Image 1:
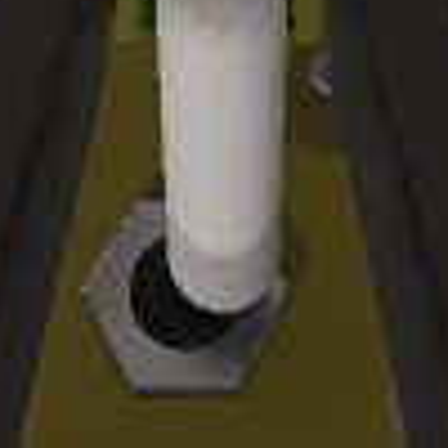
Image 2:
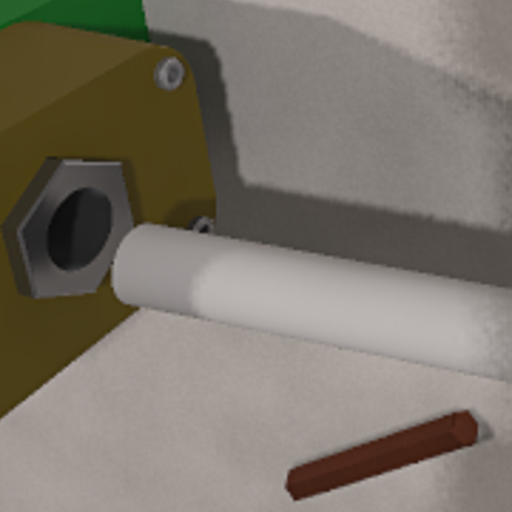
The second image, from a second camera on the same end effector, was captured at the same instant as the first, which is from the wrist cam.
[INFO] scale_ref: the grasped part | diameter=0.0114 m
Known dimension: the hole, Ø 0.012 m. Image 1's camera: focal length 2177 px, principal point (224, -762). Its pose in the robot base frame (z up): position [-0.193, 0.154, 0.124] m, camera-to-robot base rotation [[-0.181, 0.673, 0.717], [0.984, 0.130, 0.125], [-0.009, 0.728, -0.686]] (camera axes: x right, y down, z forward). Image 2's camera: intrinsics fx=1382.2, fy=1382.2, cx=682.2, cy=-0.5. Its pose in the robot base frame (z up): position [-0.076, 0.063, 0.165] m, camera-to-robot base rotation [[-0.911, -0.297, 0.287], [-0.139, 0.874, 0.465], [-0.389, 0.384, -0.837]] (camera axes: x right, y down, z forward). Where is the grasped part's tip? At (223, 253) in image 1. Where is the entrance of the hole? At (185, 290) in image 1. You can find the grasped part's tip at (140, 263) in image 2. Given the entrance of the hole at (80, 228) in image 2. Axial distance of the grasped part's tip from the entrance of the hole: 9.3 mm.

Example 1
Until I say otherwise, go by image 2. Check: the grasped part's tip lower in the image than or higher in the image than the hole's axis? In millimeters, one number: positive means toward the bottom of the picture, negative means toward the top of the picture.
2.5

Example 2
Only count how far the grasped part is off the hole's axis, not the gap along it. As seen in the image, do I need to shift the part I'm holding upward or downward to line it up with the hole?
upward

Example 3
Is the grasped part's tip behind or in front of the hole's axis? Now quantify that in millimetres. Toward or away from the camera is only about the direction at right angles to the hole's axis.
3.1 mm behind

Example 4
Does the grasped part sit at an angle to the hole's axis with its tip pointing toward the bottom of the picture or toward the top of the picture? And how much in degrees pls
3° down

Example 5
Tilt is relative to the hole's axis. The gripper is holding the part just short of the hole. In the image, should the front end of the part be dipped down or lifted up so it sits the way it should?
up

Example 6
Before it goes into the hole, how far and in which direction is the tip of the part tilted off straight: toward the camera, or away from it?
3° toward the camera
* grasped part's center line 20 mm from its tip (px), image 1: (223, 166)
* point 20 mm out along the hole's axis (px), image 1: (184, 222)
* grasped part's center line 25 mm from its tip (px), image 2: (293, 293)
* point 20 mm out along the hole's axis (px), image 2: (192, 258)
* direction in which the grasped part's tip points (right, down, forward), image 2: [-0.95, -0.10, 0.30]
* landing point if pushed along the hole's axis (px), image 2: (89, 250)
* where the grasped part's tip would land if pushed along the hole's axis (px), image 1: (223, 284)
